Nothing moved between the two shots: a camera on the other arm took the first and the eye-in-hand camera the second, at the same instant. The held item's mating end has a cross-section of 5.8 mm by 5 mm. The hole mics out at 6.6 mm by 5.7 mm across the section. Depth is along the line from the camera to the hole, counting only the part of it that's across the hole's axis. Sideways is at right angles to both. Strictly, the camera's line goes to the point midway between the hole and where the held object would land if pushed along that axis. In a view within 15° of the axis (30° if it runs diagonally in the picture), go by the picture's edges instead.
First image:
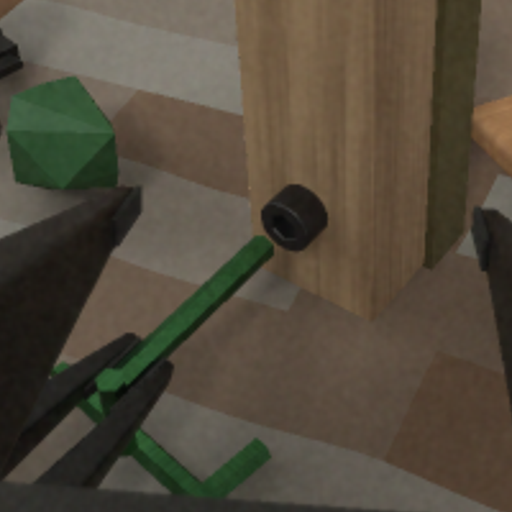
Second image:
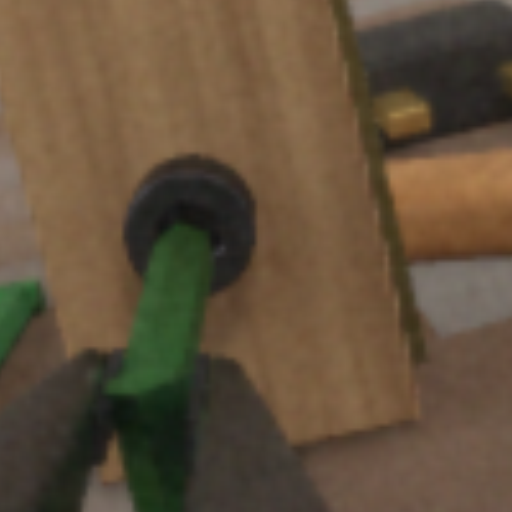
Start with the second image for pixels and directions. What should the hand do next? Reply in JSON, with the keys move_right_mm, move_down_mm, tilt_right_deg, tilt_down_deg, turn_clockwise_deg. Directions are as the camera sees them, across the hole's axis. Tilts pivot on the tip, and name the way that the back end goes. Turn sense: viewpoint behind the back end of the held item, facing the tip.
{"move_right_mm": 0.1, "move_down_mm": 0.2, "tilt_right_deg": 0, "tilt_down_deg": 0, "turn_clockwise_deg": 0}

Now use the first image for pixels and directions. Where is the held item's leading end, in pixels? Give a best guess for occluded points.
[265, 244]

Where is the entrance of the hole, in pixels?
[283, 228]

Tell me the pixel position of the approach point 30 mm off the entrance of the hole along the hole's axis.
[195, 311]

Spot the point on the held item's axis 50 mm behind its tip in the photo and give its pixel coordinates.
[104, 397]

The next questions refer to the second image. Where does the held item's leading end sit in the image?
[184, 250]

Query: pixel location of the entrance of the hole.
[189, 236]

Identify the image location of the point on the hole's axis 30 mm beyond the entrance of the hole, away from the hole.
[170, 324]

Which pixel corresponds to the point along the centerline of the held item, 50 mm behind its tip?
[146, 428]

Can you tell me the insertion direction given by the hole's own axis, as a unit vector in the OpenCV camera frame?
[0.07, -0.23, 0.97]

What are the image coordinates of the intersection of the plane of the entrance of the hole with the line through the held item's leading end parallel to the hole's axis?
[188, 234]

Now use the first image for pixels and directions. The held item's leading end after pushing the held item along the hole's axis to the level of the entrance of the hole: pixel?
[283, 227]
